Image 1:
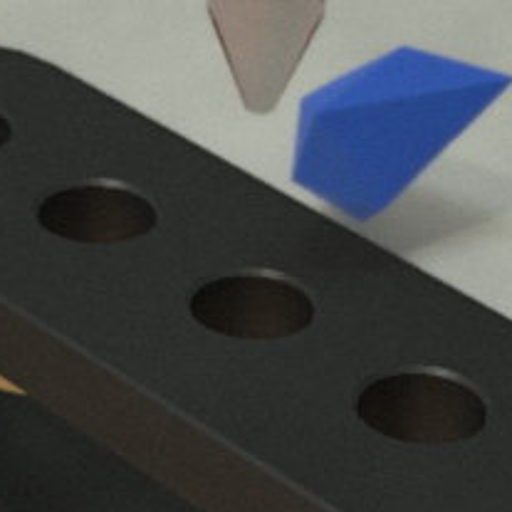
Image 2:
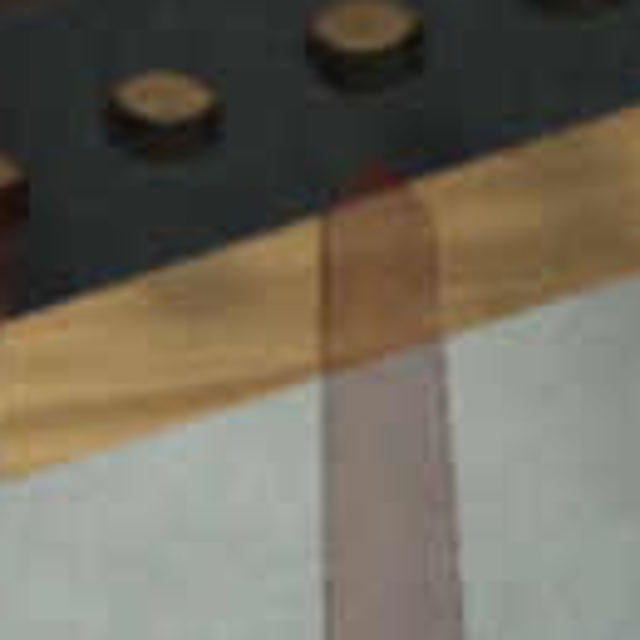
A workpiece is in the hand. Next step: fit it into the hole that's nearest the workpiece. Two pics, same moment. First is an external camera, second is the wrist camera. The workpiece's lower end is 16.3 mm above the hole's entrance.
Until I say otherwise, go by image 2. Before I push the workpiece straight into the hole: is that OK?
Yes. It's lined up and straight, so slide it straight in.
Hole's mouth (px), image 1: (252, 302)
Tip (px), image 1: (259, 107)
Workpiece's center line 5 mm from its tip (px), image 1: (263, 43)
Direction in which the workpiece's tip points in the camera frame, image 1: [-0.05, 0.71, 0.70]
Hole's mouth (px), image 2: (365, 51)
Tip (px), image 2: (374, 169)
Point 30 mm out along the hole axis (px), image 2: (376, 287)
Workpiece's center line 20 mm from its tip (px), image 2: (381, 342)
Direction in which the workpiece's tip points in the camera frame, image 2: [0.01, -0.60, 0.80]
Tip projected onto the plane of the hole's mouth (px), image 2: (368, 48)
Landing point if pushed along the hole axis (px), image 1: (248, 301)
